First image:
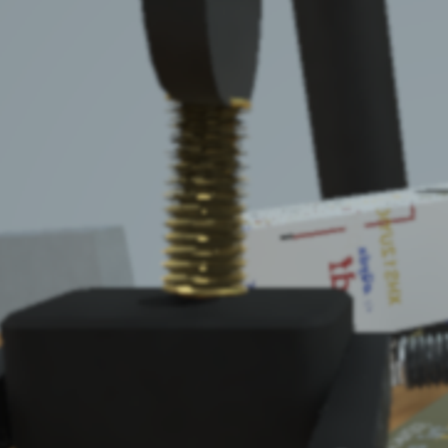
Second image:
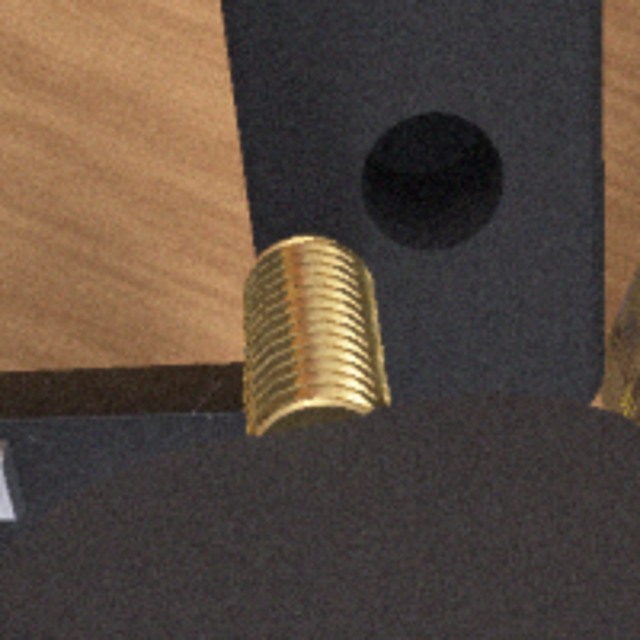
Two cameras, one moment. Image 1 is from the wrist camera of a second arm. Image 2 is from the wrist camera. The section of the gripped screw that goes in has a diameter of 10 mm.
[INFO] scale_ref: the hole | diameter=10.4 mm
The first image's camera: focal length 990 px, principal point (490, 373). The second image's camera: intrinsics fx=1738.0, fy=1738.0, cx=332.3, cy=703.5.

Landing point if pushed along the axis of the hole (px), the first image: (206, 313)
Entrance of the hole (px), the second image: (432, 183)
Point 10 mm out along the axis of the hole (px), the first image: (173, 222)
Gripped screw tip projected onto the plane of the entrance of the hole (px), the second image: (307, 278)
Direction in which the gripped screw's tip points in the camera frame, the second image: [-0.05, -0.67, 0.74]

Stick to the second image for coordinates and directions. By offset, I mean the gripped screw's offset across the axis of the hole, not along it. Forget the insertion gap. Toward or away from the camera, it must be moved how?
Toward the camera
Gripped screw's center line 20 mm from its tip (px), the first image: (208, 117)
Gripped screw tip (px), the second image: (307, 293)
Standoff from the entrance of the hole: 2.7 mm

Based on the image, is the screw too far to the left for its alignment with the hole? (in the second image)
Yes
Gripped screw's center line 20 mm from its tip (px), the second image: (320, 444)

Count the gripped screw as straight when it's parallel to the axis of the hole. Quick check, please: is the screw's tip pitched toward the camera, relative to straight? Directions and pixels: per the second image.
Yes

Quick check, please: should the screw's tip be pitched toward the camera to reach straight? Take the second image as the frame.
No
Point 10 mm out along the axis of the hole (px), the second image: (441, 238)
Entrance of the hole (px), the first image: (178, 300)

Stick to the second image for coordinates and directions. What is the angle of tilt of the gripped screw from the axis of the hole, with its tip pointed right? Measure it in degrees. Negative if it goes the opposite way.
-1.4
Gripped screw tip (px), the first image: (204, 291)
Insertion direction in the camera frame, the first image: [0.00, 0.97, 0.23]

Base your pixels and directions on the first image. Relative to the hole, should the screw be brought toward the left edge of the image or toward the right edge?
It should be brought toward the left edge.

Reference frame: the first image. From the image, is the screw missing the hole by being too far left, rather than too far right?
No

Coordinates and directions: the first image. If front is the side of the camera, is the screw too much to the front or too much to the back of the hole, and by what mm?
Too much to the front, 11.3 mm.

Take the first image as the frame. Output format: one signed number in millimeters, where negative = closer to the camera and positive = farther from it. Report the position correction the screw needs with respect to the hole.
11.3
